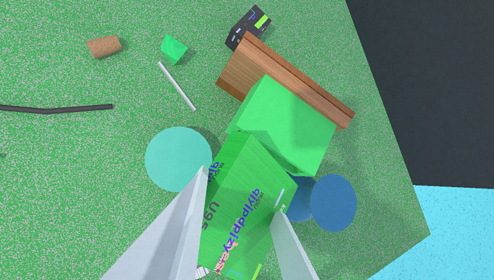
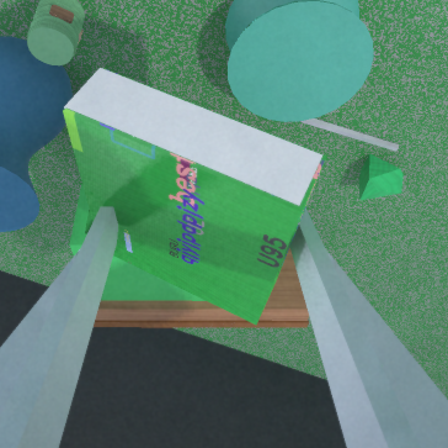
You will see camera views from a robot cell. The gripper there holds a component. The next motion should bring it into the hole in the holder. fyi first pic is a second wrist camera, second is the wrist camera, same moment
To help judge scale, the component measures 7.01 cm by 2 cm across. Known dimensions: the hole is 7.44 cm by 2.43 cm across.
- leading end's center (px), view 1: (267, 159)
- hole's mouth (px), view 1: (268, 153)
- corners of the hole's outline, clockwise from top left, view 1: (231, 134), (239, 129), (305, 173), (292, 173)
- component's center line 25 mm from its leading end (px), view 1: (252, 188)
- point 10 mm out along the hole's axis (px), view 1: (263, 162)
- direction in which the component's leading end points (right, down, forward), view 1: [0.48, -0.80, 0.36]
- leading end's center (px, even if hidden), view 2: (186, 266)
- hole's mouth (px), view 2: (165, 213)
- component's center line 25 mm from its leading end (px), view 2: (188, 235)
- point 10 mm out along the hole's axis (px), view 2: (163, 200)
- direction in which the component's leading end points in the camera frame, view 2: [-0.04, 0.55, 0.84]
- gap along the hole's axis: 16.6 mm
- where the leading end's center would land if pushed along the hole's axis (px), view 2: (187, 285)
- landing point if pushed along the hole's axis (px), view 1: (277, 141)
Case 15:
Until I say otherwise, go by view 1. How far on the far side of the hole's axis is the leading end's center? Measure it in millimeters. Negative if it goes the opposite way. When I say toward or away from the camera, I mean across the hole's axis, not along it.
-41.0
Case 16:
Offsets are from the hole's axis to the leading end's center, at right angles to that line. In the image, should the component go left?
Yes
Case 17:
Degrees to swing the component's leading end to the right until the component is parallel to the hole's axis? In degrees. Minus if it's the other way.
-1
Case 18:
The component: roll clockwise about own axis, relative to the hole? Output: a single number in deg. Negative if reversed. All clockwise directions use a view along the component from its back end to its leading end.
26
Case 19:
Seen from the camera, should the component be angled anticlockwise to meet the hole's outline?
Yes
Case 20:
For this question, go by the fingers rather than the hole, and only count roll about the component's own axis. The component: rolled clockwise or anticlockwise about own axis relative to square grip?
clockwise
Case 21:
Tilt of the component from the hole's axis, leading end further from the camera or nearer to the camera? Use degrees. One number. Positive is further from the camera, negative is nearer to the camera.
5
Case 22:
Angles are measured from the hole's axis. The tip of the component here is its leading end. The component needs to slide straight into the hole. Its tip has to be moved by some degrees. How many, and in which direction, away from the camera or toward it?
5 degrees, toward the camera.
